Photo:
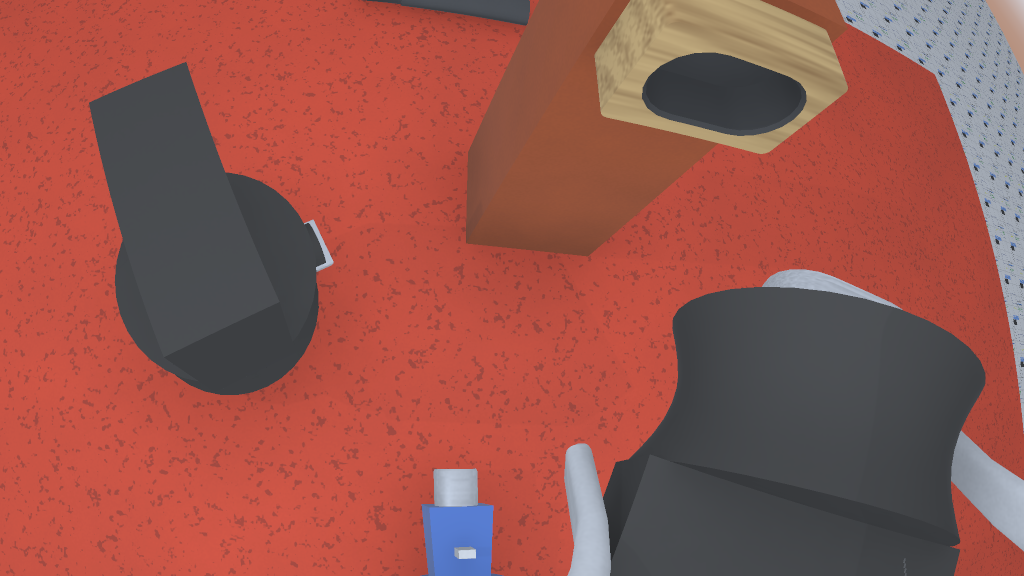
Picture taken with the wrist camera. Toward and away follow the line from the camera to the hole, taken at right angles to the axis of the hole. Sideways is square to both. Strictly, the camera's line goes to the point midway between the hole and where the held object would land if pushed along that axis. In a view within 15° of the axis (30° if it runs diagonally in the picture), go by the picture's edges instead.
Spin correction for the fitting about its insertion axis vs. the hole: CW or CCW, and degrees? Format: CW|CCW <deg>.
CW 16
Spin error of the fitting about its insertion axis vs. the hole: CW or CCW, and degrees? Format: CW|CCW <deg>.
CCW 16
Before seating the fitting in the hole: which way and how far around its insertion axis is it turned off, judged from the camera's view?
counterclockwise 16°
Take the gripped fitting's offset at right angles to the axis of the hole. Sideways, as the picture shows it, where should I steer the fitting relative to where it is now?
Further left
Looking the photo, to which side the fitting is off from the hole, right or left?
Right
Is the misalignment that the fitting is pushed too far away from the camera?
Yes
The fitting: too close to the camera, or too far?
Too far
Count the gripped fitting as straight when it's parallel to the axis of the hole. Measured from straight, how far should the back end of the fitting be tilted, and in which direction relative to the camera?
13°, away from the camera
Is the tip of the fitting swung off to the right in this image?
Yes.
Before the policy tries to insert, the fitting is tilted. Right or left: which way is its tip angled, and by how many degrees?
Right, 18 degrees
